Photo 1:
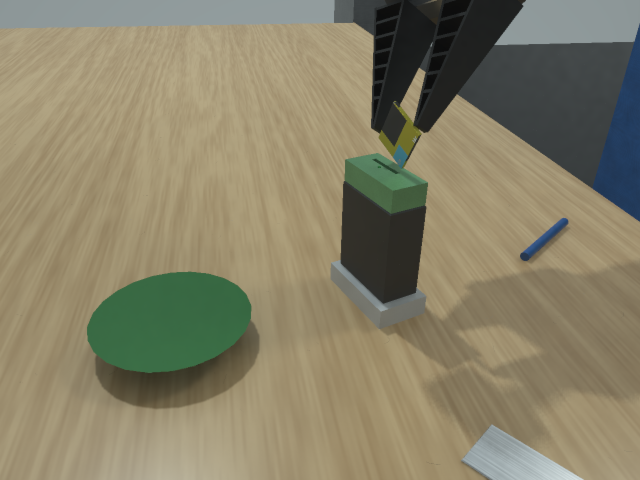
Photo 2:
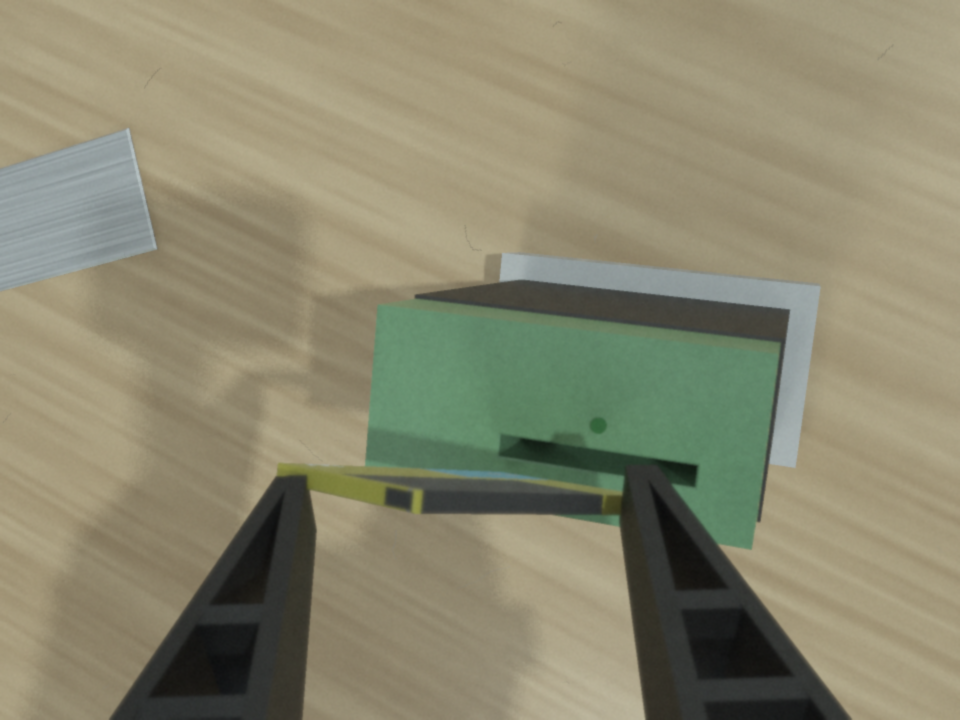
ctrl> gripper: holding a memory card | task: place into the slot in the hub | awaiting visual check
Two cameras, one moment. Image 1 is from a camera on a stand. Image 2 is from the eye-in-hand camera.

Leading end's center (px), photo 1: (390, 152)
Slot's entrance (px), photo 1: (385, 166)
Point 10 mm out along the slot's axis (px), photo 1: (386, 149)
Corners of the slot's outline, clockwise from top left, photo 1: (372, 159), (376, 158), (399, 173), (395, 173)
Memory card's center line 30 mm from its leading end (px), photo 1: (406, 119)
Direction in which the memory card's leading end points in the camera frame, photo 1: [-0.16, 0.44, 0.88]
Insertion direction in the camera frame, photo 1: [-0.01, 0.86, 0.50]
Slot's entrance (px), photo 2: (595, 460)
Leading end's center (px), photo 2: (570, 492)
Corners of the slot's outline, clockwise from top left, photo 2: (499, 434), (697, 465), (694, 488), (497, 456)
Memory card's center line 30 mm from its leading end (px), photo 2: (356, 486)
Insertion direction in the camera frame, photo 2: [0.29, -0.11, 0.95]
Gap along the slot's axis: 8.3 mm
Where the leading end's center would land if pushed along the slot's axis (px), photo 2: (584, 476)
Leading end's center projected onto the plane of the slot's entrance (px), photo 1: (389, 166)

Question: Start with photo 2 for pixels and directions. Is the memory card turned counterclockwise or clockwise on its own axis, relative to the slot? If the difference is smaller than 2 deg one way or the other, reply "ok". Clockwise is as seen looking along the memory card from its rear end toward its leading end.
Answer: Counterclockwise

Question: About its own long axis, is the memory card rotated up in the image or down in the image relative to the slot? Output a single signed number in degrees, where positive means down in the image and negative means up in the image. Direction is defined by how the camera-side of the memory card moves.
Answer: -6

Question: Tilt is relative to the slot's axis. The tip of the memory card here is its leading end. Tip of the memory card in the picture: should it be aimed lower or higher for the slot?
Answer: higher

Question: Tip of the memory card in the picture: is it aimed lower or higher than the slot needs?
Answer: lower

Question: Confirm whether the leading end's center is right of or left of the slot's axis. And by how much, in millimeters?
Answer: Left, 1.3 mm

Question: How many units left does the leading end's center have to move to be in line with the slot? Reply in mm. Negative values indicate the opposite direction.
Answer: -1.3

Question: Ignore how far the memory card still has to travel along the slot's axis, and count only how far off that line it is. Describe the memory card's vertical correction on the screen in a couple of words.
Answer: Move it up

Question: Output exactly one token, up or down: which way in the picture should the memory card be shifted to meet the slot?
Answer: up

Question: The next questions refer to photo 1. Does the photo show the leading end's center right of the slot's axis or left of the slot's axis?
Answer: Right

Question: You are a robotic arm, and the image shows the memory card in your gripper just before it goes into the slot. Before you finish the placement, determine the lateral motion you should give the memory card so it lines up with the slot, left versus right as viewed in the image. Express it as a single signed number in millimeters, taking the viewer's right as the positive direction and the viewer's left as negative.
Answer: -2.5 mm

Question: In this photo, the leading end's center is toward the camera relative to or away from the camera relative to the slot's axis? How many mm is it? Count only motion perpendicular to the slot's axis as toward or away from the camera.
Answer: Away, 0.4 mm
